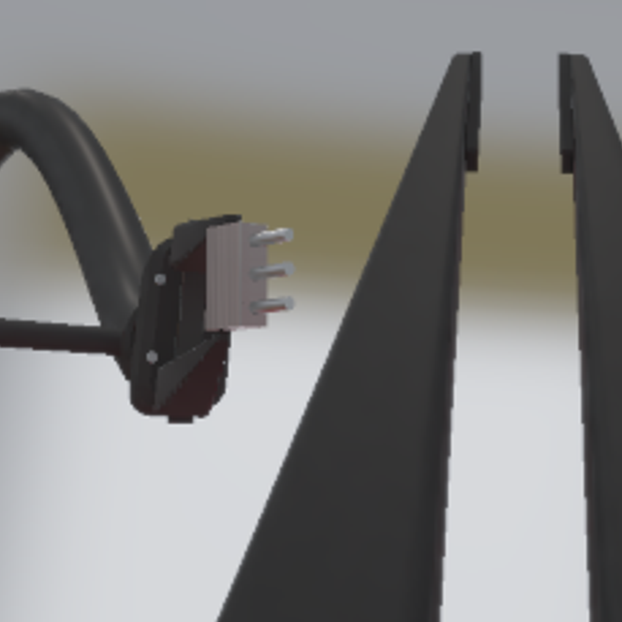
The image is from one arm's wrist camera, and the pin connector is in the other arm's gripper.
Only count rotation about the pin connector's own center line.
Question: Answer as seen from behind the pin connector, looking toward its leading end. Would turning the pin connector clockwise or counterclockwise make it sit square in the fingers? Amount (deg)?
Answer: counterclockwise, 7 degrees
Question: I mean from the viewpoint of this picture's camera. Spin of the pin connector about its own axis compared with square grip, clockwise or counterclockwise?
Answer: counterclockwise
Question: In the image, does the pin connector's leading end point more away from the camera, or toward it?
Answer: toward
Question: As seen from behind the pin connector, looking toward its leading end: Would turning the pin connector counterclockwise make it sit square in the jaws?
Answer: yes
